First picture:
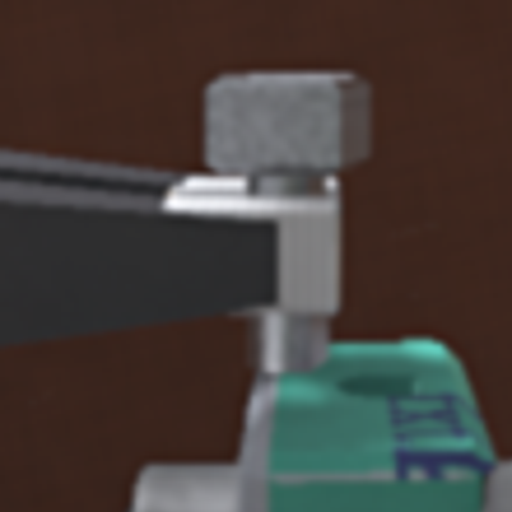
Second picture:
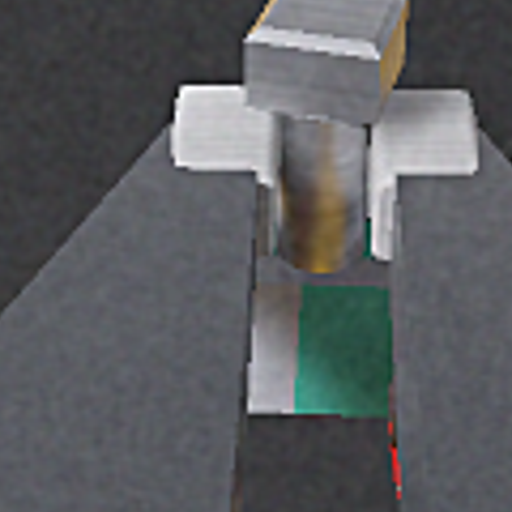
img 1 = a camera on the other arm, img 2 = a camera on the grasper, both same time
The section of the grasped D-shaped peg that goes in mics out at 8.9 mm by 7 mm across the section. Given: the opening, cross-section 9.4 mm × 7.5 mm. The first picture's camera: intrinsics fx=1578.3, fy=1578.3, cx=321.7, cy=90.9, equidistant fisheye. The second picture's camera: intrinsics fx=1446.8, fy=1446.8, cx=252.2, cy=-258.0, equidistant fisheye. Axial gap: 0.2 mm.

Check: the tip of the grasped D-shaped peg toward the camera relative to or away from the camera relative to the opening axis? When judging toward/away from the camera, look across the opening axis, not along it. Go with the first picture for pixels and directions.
Away
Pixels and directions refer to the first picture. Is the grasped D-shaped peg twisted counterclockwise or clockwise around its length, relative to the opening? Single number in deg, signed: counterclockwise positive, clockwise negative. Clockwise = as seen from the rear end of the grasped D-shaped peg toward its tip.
-14.3
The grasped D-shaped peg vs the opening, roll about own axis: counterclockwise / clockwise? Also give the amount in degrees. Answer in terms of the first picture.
Clockwise, 14.3°
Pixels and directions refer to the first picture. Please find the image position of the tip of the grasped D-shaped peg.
(293, 363)
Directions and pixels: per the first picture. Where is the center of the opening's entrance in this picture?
(387, 385)
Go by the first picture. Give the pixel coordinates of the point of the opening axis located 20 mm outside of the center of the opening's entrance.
(386, 166)
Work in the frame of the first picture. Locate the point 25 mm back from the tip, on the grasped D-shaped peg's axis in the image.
(291, 102)
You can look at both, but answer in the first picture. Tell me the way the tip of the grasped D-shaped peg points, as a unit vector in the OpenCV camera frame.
[0.01, 1.00, 0.03]
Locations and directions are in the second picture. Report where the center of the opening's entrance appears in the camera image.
(397, 202)
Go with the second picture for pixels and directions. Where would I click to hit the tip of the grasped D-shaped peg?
(320, 246)
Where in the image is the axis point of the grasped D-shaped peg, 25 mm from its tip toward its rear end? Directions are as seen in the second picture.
(328, 32)
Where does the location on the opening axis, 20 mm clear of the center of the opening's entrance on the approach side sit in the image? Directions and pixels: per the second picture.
(412, 40)
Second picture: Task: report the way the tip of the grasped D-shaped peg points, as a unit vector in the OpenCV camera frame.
[-0.01, 0.96, 0.29]
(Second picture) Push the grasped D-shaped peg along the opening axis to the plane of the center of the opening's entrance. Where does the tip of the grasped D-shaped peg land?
(320, 248)
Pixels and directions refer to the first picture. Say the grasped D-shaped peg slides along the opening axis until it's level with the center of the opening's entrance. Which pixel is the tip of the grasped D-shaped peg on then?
(294, 366)
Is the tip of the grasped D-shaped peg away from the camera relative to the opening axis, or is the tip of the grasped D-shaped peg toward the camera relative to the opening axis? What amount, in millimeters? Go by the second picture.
Toward, 9.2 mm
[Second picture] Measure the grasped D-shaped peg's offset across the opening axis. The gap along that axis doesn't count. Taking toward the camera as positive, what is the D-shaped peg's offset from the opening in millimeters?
9.2 mm
